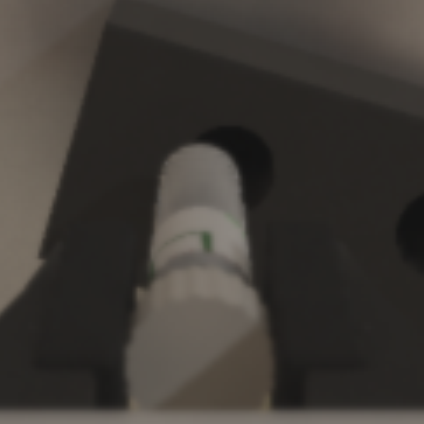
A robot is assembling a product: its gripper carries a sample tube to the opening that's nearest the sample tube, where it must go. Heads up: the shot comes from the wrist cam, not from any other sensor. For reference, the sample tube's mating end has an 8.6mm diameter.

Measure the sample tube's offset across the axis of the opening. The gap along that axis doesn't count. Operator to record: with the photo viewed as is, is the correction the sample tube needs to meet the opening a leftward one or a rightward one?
Rightward
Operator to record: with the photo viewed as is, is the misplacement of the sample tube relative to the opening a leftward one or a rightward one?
Leftward
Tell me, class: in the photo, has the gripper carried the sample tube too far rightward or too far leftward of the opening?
It has carried it too far leftward.
